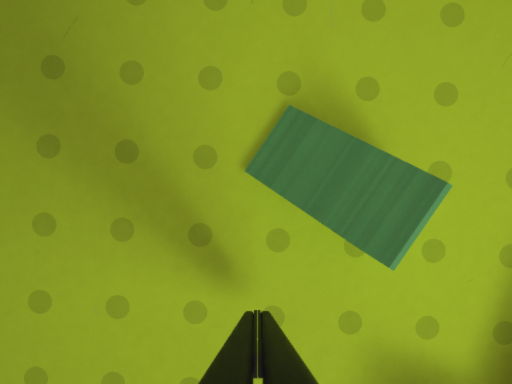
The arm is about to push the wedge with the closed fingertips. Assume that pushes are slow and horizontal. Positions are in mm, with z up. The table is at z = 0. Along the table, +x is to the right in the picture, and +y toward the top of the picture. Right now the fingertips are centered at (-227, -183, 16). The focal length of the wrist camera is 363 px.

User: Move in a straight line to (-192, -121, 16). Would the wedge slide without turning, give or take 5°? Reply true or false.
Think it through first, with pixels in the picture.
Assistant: The push goes from (257, 318) to (342, 170).
In the picture, it goes mostly up.
The center of mass is at (349, 190).
The push's line passes left of the center of mass.
Pushing up, left of the center of mass, turns it clockwise.
Answer: false
